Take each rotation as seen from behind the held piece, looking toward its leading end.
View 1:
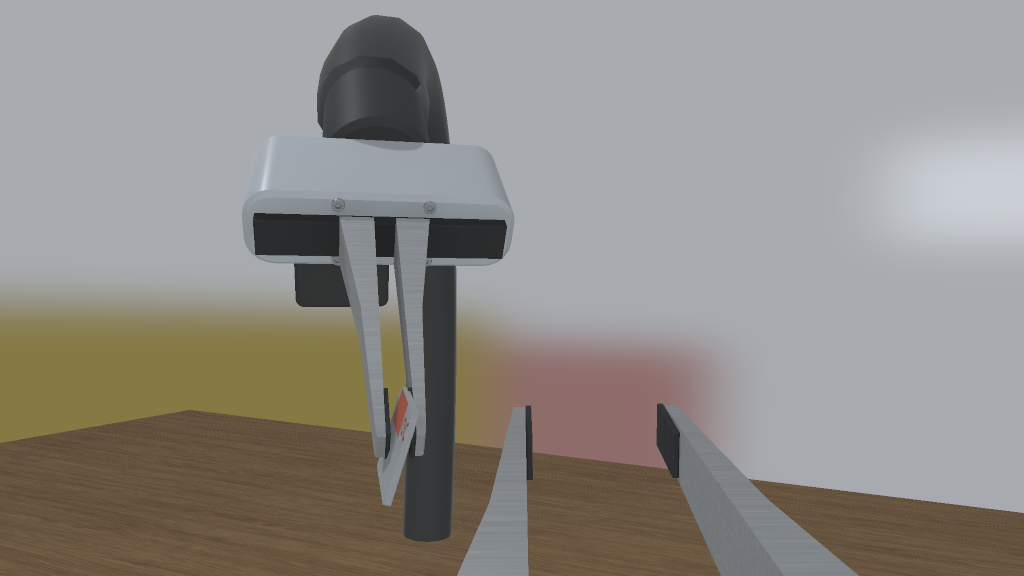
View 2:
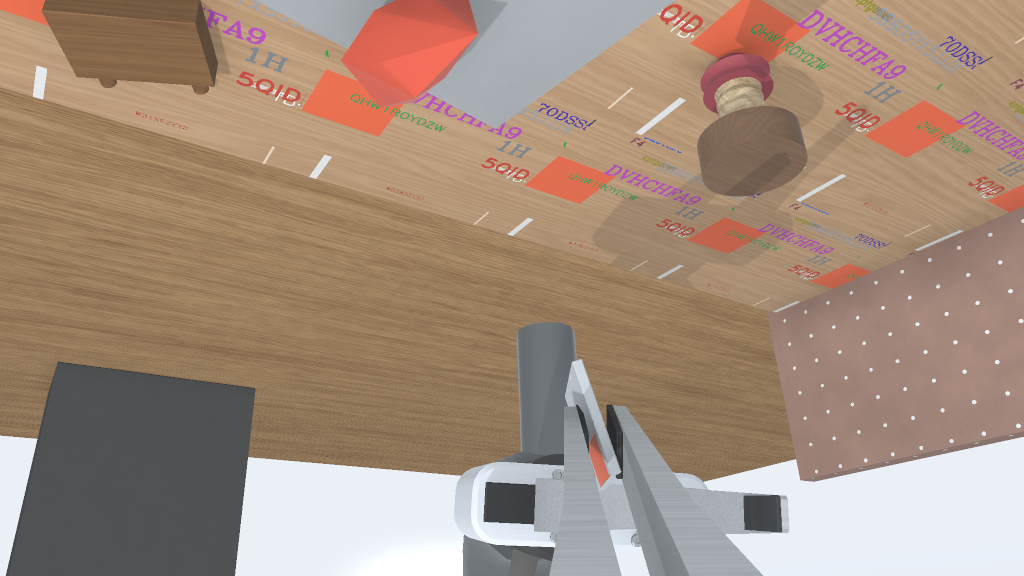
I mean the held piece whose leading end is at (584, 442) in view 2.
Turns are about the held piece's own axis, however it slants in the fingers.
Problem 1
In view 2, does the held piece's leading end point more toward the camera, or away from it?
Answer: away

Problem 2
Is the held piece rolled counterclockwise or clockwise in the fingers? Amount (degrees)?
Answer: counterclockwise, 17°

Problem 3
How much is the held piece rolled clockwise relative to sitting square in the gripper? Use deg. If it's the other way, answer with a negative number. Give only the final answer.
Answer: -17
